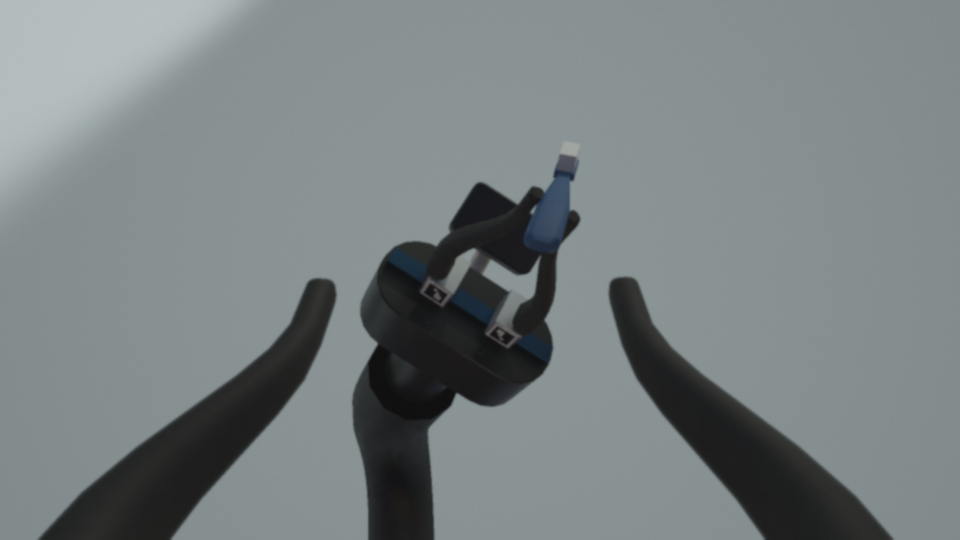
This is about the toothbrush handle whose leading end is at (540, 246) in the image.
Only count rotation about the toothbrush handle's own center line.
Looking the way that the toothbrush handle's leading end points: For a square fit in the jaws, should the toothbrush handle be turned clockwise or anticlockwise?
Anticlockwise

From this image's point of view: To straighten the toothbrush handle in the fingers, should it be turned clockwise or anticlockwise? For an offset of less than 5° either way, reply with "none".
Clockwise

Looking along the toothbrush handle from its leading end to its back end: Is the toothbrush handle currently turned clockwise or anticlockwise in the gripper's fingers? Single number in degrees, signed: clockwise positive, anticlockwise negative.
-24

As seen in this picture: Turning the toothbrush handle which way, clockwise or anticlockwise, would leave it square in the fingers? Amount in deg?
24° clockwise
